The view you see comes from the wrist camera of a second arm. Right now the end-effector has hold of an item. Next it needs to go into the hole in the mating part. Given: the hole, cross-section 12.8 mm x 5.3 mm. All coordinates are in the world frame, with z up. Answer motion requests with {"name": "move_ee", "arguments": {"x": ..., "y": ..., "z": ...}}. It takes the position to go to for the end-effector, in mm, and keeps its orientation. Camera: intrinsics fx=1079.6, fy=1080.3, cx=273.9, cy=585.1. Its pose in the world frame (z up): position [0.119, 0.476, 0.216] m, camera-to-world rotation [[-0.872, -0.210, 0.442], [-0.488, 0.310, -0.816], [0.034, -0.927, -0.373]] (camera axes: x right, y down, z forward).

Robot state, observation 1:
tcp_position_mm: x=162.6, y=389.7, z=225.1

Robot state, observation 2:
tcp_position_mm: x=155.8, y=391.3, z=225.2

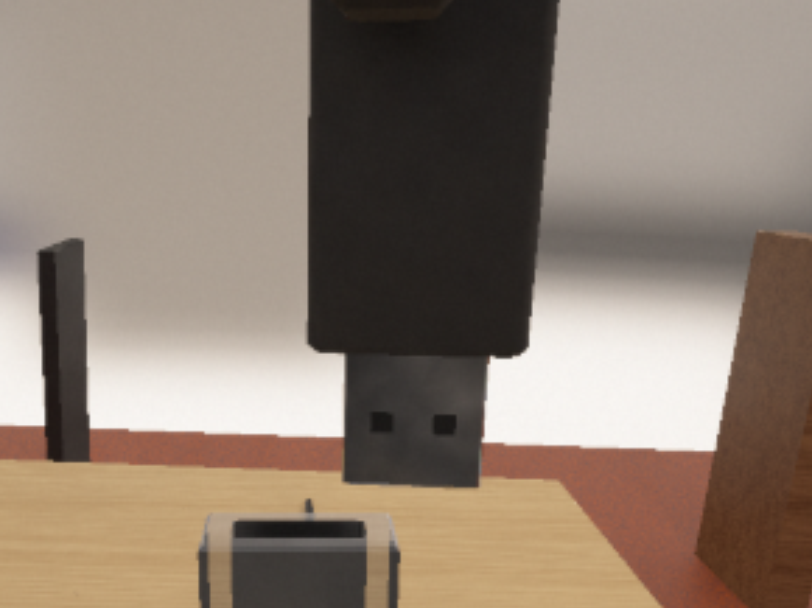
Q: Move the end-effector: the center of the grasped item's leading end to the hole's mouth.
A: {"name": "move_ee", "arguments": {"x": 166.4, "y": 392.0, "z": 218.7}}
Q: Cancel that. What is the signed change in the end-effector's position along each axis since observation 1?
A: x=-6.8, y=1.6, z=0.1
